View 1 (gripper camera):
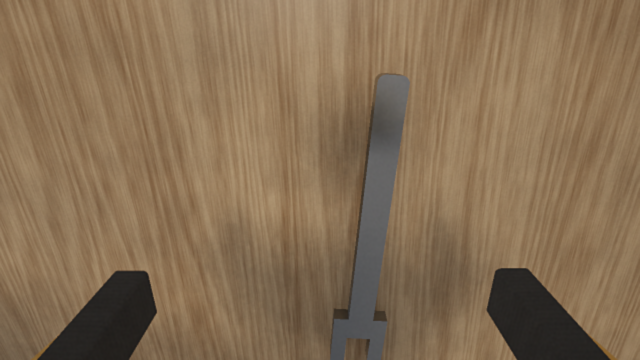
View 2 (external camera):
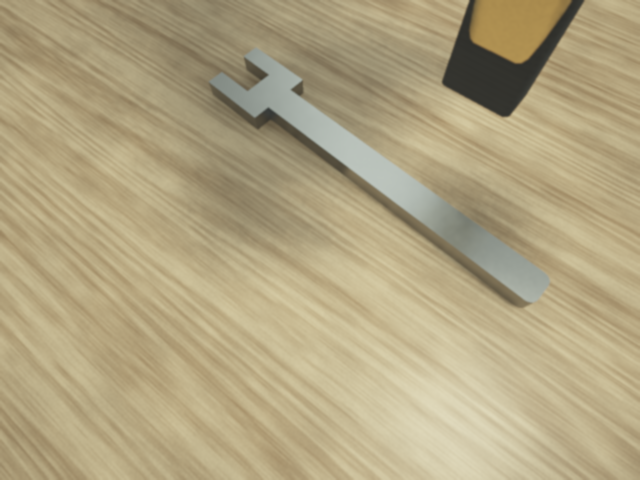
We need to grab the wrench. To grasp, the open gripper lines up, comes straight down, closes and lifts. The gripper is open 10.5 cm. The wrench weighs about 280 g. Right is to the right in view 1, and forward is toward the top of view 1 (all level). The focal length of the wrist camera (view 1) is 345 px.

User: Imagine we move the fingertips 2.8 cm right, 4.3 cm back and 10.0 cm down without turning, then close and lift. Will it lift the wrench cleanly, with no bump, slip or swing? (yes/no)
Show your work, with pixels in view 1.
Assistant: Open fingertips: [280, 239] and [448, 238]
Their height above the table: 0.5 cm
Way in: clear.
The fingers overlap it by 0.5 cm from their tips.
Width at the pads: 1.7 cm
Once gripped, the pads press on it head-on.
Weight: about 280 g
Center of mass: [368, 251], 0.9 cm horizontally from the middle of where it's gripped
The pads can hold that.
Answer: yes

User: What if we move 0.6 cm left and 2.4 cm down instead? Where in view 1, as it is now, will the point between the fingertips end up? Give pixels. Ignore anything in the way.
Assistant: [306, 248]

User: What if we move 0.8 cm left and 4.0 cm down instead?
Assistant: [301, 226]
